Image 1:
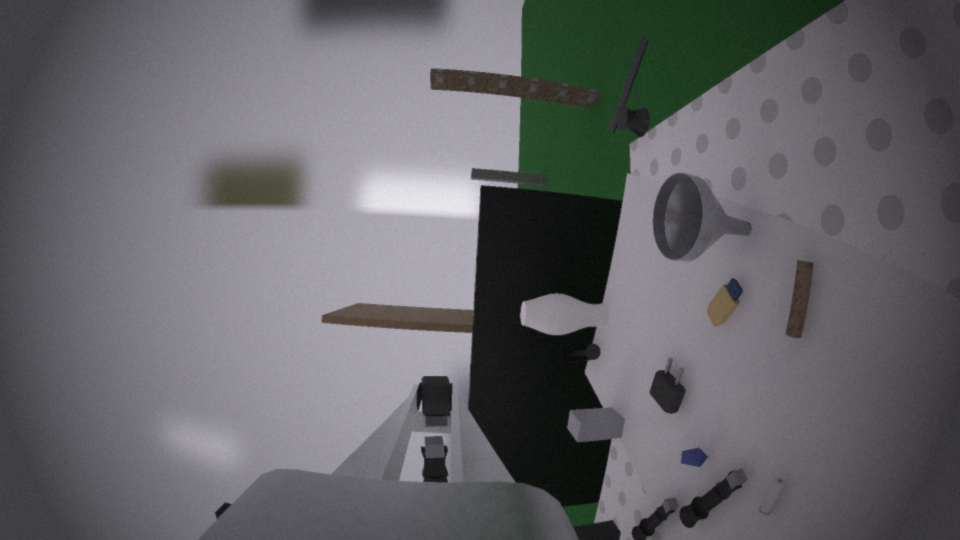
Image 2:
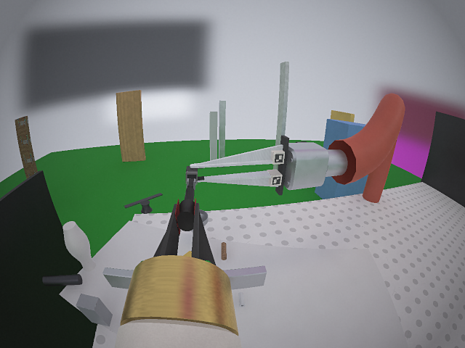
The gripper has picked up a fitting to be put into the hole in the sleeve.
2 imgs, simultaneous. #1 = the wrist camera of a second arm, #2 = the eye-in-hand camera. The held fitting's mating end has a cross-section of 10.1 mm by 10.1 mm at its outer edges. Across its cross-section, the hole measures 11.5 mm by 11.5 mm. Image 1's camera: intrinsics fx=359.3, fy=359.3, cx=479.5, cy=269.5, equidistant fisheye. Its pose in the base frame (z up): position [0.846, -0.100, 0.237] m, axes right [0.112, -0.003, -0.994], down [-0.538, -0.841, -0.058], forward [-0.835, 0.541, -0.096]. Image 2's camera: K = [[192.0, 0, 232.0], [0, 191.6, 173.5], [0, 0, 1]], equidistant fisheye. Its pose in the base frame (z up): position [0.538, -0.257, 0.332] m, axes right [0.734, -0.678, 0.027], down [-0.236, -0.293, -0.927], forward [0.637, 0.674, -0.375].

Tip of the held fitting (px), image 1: [434, 440]
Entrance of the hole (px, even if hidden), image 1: [436, 421]
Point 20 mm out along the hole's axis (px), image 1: [436, 453]
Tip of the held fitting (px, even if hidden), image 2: [191, 182]
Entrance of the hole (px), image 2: [191, 179]
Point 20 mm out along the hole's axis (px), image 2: [191, 186]
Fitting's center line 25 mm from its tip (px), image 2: [189, 193]
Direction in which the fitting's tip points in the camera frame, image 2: [-0.13, -0.41, 0.90]
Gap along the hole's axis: 11.6 mm
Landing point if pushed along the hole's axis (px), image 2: [191, 178]
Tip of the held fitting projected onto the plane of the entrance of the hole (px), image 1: [433, 421]

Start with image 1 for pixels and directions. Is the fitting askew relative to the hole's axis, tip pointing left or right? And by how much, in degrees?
0°

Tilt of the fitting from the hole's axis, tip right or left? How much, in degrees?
0°

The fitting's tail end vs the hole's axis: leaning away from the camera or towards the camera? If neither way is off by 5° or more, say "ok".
ok

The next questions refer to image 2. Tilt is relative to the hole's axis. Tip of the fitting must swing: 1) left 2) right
1

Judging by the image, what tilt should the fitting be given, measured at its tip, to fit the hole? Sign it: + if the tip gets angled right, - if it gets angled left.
-2°

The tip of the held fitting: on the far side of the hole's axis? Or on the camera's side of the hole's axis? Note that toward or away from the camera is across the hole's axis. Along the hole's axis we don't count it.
Camera's side

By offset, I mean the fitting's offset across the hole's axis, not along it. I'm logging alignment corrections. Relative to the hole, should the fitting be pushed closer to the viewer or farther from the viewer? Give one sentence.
It should be pushed farther from the viewer.
